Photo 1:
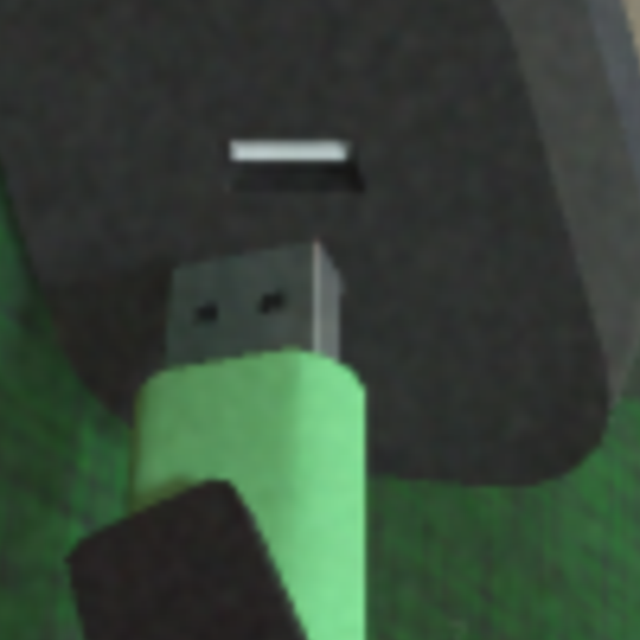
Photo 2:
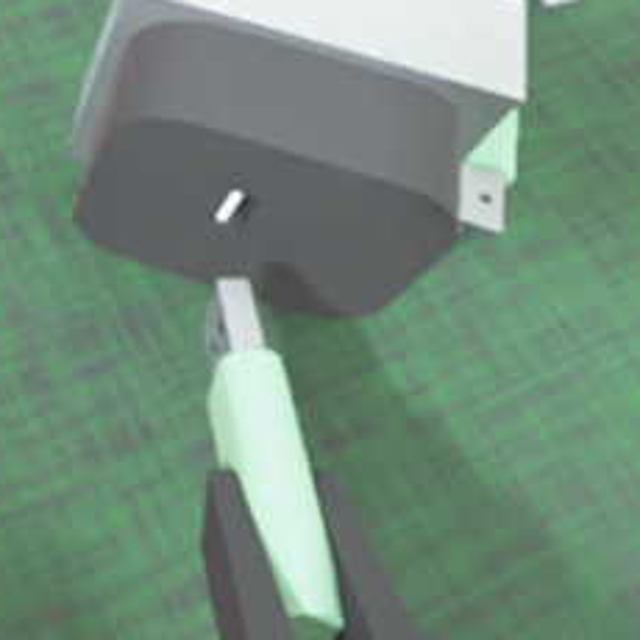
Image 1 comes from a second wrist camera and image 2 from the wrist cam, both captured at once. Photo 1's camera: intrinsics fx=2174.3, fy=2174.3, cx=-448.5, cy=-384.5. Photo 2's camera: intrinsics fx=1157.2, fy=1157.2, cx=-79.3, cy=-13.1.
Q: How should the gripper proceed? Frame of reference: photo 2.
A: Swing the held plug's tail end 18° left and 9° to the far side, pivoting on its tip. Twist it 6° clockwise, as seen from its tail end. Move the held plug 0.8 mm left and 3.0 mm to the far side. Then slide it straight in.
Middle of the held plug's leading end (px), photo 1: [255, 272]
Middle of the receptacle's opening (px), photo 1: [286, 166]
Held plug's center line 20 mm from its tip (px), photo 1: [243, 485]
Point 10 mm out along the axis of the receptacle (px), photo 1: [244, 227]
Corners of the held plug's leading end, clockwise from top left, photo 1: [170, 266], [317, 237], [342, 278], [195, 305]
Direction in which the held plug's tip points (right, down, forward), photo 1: [0.30, -0.51, 0.80]
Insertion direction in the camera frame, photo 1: [0.59, -0.31, 0.75]
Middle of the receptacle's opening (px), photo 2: [234, 212]
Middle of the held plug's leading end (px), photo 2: [225, 302]
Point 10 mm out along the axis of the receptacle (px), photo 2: [224, 271]
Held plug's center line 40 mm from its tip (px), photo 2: [291, 594]
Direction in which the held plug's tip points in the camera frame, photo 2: [0.00, -0.67, 0.74]
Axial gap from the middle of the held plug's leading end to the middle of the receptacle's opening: 16.3 mm
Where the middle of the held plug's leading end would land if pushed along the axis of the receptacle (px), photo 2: [241, 204]
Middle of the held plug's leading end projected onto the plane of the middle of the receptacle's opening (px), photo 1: [323, 168]

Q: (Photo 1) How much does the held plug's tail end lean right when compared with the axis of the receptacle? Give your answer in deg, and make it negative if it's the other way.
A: 20
